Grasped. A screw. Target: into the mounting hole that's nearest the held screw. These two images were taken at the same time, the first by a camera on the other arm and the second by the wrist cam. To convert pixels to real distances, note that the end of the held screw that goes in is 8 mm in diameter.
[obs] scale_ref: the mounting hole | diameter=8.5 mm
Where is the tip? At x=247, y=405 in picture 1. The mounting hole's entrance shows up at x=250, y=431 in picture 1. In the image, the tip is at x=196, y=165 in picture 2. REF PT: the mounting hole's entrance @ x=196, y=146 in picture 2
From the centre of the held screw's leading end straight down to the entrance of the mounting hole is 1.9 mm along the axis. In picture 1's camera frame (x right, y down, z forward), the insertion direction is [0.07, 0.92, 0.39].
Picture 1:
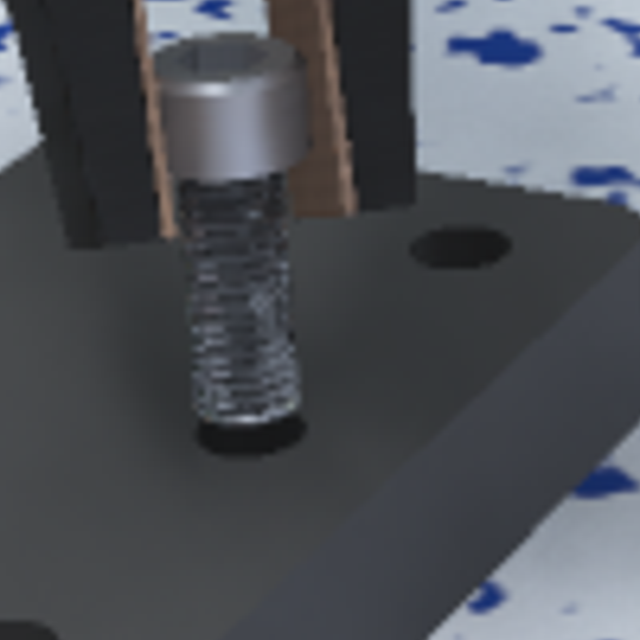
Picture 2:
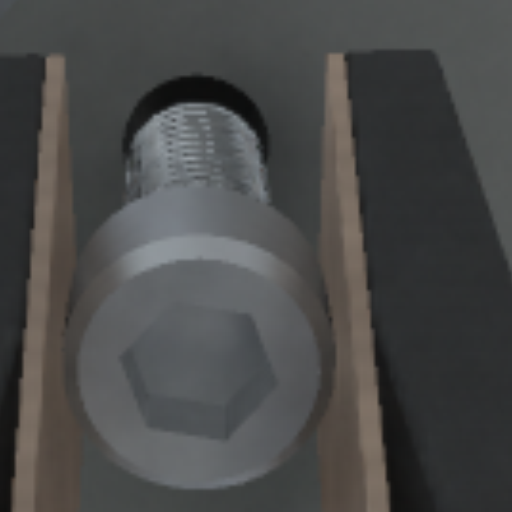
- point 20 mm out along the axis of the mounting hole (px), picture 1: x=230, y=189
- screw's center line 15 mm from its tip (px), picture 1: x=233, y=220
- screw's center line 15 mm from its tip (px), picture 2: x=197, y=264
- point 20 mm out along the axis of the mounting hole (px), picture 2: x=203, y=260
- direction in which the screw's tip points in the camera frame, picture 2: [0.01, -0.27, 0.96]
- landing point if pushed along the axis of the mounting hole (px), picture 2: x=196, y=156
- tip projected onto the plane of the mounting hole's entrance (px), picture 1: x=249, y=427
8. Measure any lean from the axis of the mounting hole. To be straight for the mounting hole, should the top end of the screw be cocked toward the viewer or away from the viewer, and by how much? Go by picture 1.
Toward the viewer, 3°
